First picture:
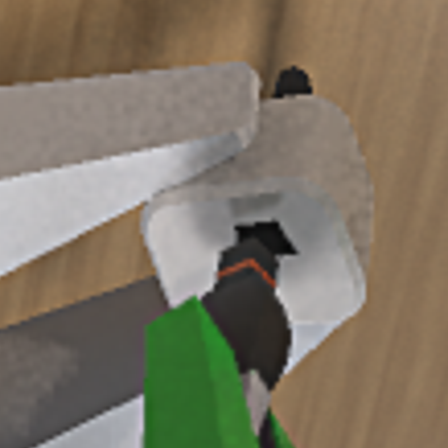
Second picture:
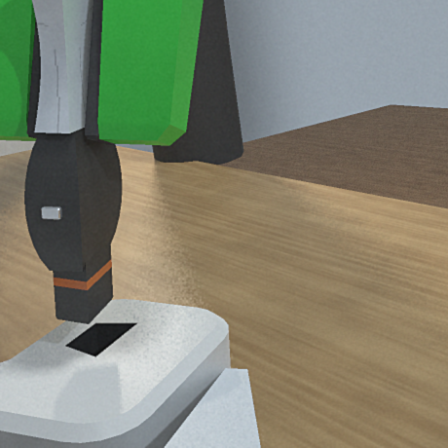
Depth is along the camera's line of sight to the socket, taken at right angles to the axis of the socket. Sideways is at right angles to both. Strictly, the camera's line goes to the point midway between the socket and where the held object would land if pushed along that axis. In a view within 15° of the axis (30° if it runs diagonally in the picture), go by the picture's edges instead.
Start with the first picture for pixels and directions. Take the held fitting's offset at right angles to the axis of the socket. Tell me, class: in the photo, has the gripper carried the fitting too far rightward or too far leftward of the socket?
It has carried it too far leftward.
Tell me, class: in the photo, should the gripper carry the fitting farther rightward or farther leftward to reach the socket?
It should carry it farther rightward.
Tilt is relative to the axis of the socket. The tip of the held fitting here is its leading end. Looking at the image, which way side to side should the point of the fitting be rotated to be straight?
Right
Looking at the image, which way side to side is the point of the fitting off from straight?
Left
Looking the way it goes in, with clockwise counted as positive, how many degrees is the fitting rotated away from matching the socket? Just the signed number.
-14
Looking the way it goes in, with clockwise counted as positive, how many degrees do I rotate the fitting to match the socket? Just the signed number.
+14
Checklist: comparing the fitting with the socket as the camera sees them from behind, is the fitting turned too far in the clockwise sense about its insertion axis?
No
